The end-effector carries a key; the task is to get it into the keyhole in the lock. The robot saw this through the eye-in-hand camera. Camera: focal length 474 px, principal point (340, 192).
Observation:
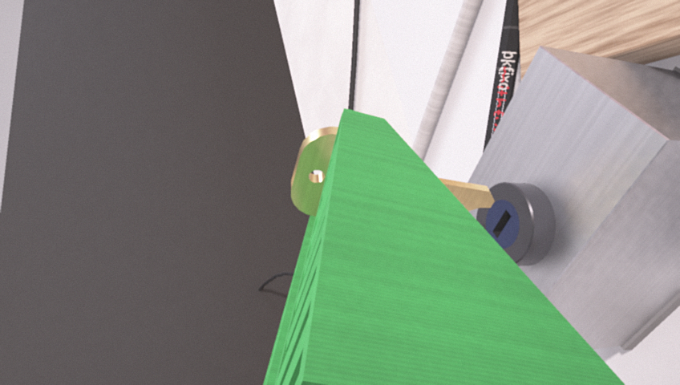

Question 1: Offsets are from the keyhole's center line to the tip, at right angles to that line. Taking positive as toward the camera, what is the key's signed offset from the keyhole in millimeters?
+3.6 mm

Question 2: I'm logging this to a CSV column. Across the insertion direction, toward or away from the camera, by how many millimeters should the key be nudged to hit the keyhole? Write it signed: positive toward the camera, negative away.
-3.6

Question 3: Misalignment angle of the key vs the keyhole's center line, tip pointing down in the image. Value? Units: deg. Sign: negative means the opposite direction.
7

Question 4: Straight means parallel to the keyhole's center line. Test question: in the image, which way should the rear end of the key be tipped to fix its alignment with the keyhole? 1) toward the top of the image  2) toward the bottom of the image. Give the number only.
2

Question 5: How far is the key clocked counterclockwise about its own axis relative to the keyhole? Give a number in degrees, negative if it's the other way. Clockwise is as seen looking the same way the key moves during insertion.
-2

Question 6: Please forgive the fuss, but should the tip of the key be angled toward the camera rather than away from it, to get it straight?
No

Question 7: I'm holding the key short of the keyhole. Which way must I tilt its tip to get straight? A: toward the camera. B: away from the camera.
B
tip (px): (491, 201)
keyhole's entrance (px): (501, 224)
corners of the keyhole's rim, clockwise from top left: (506, 209), (511, 216), (497, 238), (492, 231)
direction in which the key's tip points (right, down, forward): [0.96, 0.15, 0.23]
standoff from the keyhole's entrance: 6.8 mm
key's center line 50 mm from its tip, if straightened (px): (322, 196)
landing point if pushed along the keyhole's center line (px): (510, 202)
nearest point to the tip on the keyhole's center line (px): (482, 223)
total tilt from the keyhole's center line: 11 degrees
